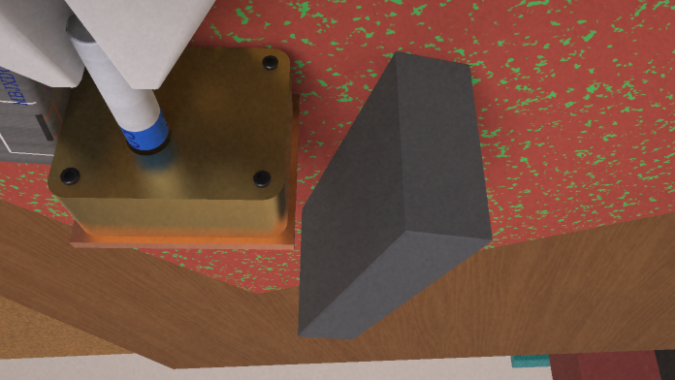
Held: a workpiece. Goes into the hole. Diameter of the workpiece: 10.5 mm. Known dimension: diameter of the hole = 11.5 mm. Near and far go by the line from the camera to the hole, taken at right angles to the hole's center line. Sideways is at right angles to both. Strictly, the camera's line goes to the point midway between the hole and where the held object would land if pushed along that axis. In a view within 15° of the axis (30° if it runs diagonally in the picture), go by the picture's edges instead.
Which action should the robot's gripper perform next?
It's lined up and straight, so slide it straight in.
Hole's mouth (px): (148, 136)
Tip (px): (147, 133)
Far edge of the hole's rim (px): (141, 119)
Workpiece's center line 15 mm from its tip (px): (132, 101)
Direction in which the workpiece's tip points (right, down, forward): [-0.04, 0.49, 0.87]
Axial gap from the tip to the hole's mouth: 1.2 mm
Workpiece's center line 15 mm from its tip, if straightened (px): (133, 100)
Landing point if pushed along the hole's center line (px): (148, 135)
